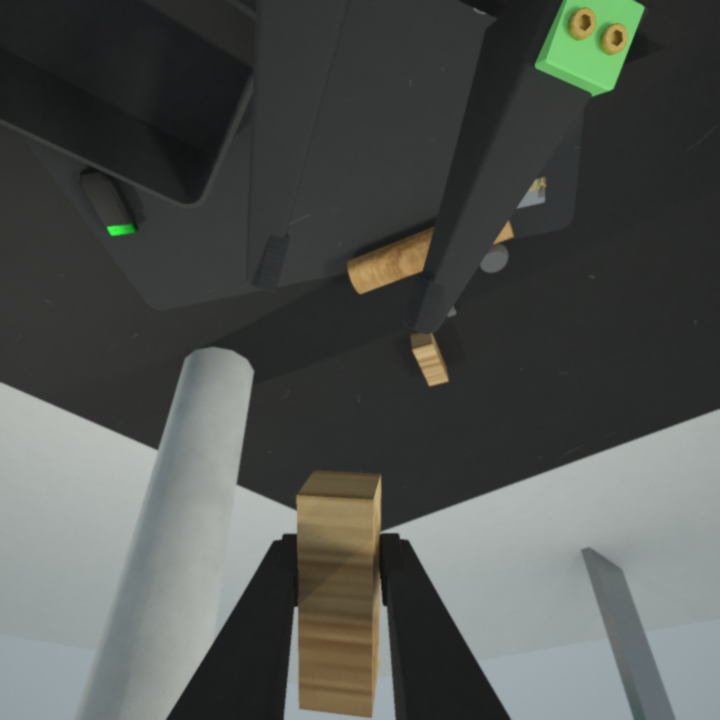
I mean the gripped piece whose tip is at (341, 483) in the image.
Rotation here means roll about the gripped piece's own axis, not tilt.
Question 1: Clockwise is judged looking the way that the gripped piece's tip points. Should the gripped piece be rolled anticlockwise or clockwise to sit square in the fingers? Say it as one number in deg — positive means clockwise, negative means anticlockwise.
10
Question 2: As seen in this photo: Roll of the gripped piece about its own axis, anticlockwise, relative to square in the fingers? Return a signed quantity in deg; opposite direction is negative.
-10
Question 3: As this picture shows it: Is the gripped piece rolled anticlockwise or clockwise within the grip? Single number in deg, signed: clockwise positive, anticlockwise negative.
10
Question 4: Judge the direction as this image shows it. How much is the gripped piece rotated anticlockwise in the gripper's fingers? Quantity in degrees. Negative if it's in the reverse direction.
-10
